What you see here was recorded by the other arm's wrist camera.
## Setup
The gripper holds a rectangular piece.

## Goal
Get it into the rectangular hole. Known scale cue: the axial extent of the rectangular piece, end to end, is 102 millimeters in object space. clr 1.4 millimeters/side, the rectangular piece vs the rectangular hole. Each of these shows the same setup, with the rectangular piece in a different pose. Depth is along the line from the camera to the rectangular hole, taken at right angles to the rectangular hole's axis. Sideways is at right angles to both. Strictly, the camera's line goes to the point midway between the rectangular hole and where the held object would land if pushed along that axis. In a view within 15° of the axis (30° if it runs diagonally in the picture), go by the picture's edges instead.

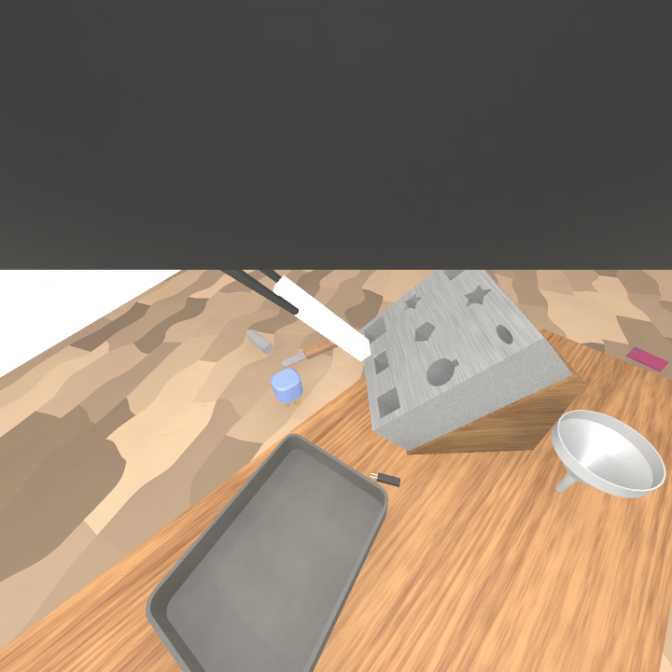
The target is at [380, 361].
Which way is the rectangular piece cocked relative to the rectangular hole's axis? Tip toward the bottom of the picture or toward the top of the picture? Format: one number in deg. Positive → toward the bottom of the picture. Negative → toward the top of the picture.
0

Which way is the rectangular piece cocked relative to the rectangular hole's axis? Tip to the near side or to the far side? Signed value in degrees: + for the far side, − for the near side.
0

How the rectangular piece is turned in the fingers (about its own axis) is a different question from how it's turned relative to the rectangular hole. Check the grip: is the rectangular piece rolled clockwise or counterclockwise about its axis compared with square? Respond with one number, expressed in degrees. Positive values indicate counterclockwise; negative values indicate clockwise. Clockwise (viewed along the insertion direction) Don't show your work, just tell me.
0

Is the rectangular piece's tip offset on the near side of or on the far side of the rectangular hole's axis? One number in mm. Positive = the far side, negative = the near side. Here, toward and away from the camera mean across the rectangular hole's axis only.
0.0

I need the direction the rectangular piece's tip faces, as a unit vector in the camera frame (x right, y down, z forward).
[0.73, 0.52, 0.45]

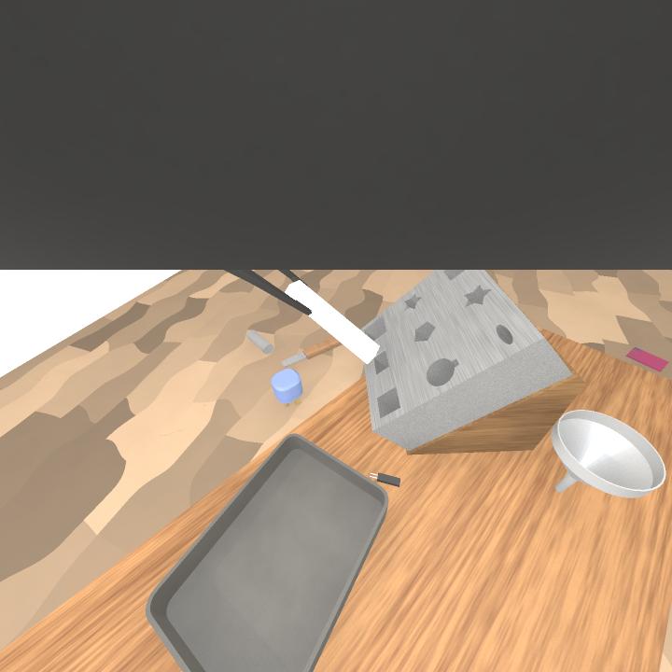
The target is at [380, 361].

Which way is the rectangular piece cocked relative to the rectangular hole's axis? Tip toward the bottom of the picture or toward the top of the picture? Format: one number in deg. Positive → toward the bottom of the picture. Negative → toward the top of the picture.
4

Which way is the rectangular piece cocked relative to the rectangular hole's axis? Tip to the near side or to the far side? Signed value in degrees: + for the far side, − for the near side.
-28

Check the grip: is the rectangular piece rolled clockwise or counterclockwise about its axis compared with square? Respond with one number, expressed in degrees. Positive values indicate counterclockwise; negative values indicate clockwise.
6

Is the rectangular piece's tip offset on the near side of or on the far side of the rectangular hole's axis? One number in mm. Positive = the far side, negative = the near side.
-5.8

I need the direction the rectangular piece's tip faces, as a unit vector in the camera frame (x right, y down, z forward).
[0.77, 0.64, -0.02]

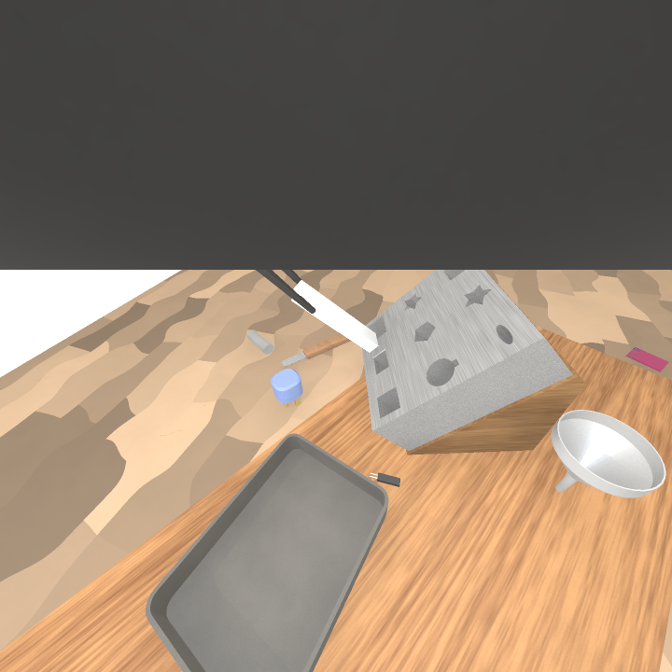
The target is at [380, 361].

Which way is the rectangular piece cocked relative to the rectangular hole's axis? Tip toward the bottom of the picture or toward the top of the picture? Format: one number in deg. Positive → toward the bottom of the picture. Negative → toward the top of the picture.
-2

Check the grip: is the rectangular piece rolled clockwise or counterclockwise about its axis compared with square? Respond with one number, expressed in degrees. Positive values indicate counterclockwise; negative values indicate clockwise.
0

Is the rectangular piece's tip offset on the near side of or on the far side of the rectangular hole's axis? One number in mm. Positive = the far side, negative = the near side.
29.5

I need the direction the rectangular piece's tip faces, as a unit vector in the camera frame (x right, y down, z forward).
[0.74, 0.49, 0.46]

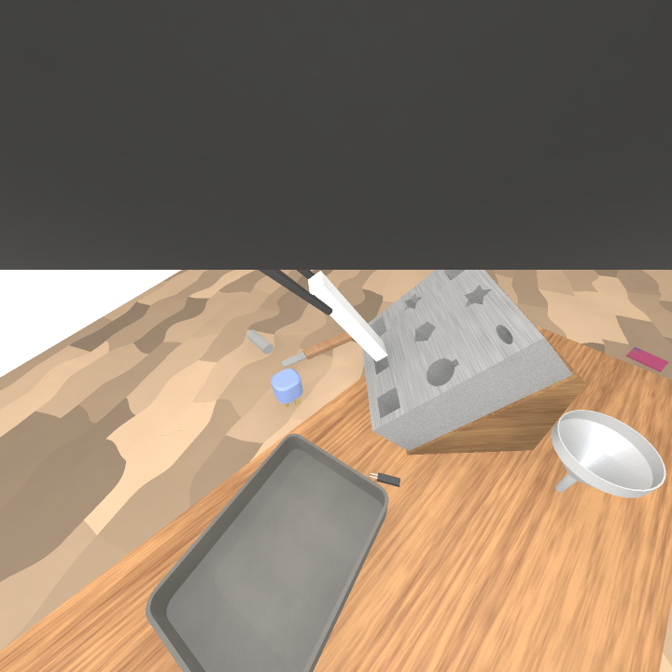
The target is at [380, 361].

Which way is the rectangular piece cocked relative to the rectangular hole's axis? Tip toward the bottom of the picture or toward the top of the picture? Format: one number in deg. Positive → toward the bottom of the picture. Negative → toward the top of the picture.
7

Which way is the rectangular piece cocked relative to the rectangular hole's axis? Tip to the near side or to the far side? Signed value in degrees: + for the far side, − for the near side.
12

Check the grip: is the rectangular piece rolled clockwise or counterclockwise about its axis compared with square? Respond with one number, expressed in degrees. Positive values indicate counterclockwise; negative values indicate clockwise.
5

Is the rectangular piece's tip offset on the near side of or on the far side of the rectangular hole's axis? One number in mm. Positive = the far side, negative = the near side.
-0.5

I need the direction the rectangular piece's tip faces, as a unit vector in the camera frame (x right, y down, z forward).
[0.57, 0.53, 0.63]

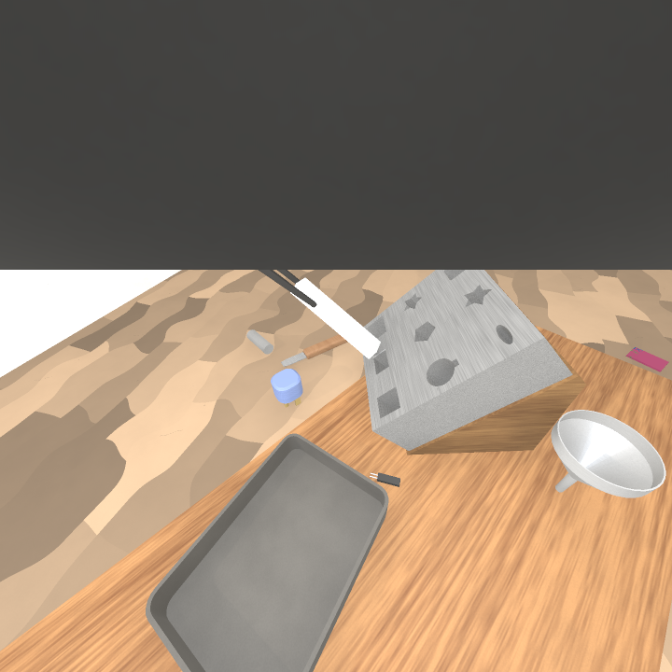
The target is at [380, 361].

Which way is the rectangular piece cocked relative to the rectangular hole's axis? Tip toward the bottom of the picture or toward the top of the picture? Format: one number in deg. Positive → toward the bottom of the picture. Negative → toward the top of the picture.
4

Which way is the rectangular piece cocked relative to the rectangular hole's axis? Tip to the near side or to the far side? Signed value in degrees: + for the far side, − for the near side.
-24

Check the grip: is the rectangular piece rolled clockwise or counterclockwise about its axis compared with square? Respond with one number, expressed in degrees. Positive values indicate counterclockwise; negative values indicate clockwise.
-16

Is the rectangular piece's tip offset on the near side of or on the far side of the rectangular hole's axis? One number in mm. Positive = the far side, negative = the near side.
10.6

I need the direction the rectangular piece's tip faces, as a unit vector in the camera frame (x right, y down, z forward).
[0.76, 0.64, 0.05]

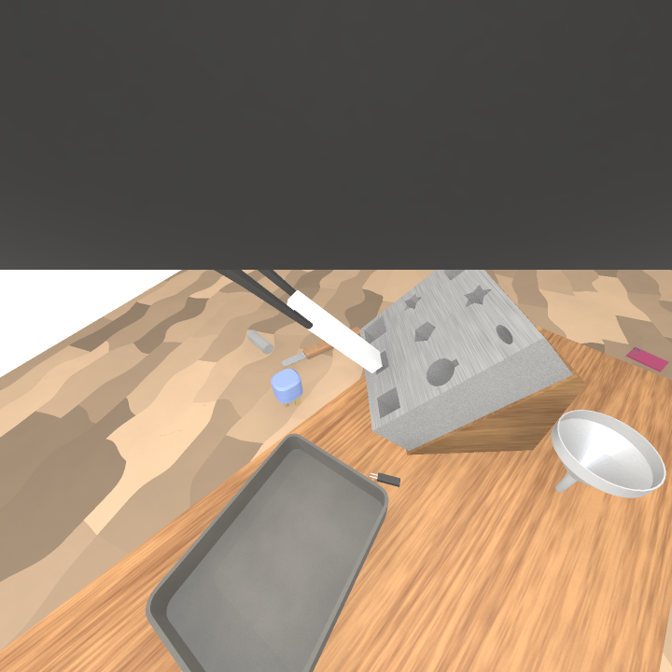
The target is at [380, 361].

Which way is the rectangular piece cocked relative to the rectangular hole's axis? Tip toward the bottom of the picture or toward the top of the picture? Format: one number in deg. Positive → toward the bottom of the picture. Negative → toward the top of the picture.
0

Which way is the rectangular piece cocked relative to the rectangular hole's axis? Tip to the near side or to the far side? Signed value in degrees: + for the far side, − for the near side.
0

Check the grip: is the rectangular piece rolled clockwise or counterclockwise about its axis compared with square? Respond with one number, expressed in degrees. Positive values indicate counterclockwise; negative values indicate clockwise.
0

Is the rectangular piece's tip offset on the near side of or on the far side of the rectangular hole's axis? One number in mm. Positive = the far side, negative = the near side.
-5.2

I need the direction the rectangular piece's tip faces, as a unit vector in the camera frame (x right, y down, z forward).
[0.73, 0.52, 0.45]

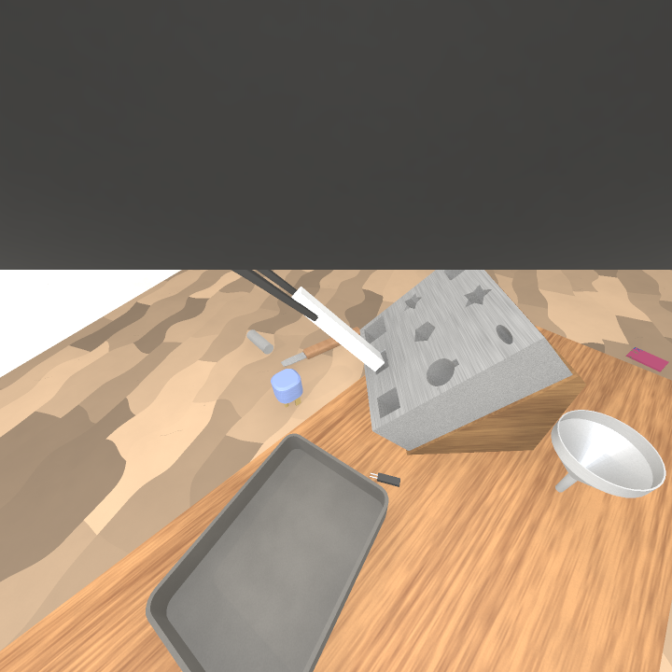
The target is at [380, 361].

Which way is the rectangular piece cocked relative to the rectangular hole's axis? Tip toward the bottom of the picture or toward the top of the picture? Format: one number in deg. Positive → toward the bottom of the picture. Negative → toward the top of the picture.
3

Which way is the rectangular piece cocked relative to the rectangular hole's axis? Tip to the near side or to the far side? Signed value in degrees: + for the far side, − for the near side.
-6

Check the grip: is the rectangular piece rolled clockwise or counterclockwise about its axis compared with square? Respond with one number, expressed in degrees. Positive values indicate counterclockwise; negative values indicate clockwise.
0

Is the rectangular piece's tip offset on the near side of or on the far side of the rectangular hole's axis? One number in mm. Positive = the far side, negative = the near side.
-3.2

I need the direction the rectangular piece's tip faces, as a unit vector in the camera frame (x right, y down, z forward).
[0.73, 0.58, 0.36]
